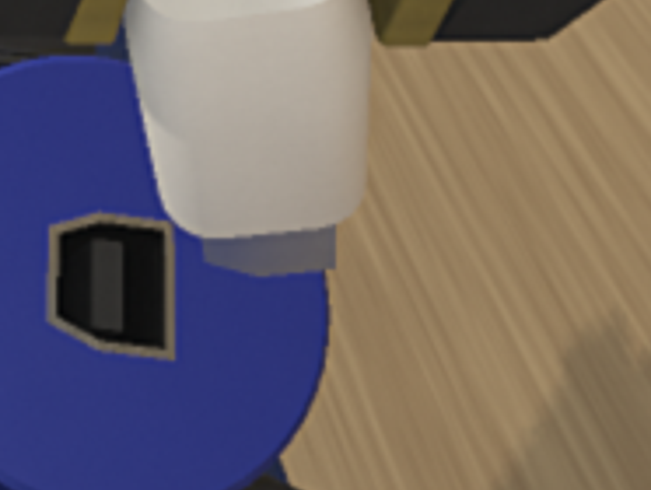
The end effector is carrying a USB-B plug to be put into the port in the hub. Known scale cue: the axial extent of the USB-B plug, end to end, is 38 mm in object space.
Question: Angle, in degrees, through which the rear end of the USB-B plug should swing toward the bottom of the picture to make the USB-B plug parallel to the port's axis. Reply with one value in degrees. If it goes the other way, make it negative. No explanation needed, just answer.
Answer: 6

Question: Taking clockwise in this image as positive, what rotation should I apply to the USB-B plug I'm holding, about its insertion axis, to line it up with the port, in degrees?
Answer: +7°

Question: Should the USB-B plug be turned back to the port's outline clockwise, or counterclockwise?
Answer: clockwise

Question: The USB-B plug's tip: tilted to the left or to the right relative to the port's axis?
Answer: right

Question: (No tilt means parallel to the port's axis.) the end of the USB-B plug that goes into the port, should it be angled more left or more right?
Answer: left

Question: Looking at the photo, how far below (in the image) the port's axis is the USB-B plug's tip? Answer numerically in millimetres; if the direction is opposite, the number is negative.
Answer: 0.8

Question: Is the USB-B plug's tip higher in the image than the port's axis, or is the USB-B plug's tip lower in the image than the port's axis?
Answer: lower

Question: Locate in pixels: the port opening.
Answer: (111, 282)

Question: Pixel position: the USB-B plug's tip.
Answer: (260, 212)

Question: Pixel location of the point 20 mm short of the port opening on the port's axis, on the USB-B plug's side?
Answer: (211, 212)

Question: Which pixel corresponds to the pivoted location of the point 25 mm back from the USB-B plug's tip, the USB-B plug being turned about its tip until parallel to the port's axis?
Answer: (455, 84)

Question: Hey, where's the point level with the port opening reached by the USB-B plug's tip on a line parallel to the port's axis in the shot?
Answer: (135, 294)

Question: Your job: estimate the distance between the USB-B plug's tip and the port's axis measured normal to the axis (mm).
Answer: 1.9 mm
